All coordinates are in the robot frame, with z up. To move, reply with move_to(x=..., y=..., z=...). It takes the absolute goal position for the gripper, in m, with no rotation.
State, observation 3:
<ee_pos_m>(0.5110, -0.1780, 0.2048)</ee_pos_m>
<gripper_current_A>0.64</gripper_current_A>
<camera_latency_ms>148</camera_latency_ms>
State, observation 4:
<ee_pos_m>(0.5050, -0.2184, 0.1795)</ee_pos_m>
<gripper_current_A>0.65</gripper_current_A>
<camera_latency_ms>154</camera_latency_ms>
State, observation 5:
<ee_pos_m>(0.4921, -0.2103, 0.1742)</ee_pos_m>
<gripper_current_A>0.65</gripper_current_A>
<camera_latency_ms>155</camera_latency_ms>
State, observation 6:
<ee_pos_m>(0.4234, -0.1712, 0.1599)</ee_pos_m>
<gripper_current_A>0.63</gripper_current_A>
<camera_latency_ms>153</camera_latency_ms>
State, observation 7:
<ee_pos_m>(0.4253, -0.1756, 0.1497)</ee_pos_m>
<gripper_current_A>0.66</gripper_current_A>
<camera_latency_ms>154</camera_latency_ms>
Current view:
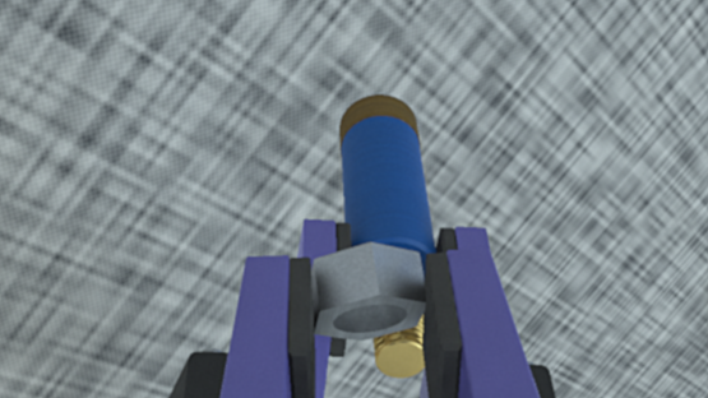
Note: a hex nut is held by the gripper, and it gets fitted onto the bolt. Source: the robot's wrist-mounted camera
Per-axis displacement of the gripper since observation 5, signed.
(-0.0668, 0.0347, -0.0245)

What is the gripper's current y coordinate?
-0.1756 m
